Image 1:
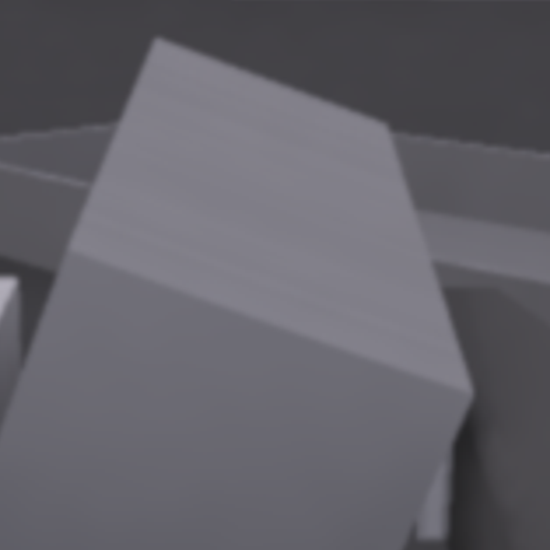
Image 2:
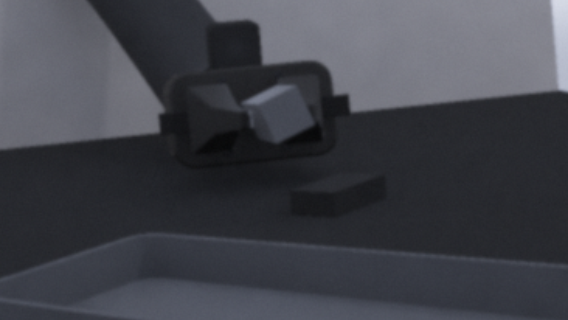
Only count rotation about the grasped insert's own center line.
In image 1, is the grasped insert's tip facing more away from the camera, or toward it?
Away

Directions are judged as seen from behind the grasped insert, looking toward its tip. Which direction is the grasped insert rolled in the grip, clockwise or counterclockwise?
Clockwise

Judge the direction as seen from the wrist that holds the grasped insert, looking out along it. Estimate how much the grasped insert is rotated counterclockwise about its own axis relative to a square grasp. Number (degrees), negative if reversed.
-20

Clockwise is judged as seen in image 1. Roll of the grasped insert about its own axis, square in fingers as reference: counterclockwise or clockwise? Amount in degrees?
Clockwise, 20°

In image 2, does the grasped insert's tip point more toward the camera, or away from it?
Toward
